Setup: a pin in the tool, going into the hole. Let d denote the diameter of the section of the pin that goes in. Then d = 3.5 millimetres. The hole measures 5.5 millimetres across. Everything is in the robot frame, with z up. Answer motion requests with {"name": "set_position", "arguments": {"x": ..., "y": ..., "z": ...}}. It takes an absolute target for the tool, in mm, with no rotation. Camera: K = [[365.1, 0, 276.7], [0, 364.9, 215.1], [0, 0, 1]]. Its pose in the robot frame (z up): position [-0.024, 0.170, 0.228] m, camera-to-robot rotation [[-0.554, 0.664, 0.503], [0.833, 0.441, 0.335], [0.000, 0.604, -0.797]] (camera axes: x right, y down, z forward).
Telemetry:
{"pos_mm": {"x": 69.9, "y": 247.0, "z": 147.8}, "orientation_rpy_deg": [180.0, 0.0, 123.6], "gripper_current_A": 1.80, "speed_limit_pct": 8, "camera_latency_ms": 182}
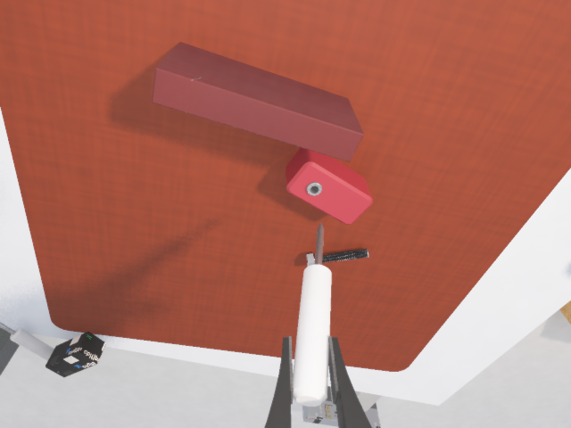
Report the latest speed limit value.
8%

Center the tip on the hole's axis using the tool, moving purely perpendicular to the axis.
{"name": "set_position", "arguments": {"x": 75.7, "y": 251.4, "z": 147.8}}
